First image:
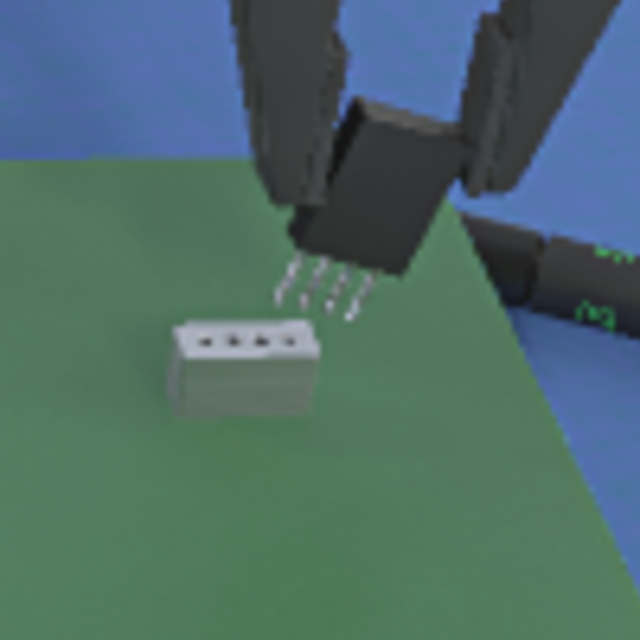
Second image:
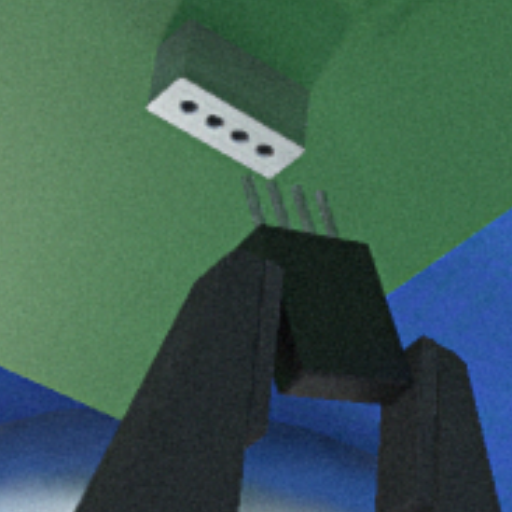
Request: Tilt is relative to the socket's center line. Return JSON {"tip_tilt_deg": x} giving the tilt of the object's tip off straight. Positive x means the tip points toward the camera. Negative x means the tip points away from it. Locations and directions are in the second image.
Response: {"tip_tilt_deg": 5.0}
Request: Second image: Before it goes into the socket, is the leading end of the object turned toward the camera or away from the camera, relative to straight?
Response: toward
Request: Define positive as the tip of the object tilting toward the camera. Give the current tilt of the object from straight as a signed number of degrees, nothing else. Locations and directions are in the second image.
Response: 5.0
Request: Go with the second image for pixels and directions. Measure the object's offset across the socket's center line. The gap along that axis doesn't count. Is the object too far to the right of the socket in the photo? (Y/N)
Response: Y
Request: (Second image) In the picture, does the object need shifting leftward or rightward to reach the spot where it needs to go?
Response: It needs shifting leftward.
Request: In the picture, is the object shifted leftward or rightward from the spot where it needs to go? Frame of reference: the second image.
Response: It's shifted rightward.
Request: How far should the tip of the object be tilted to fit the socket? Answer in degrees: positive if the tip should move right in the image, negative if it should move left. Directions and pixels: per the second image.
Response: +19.3°
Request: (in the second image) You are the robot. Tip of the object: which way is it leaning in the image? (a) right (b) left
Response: b
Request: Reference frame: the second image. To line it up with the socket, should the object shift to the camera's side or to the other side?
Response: the camera's side
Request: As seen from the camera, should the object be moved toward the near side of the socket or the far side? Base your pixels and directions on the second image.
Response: near
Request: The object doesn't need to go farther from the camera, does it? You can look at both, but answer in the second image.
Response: No, it doesn't.
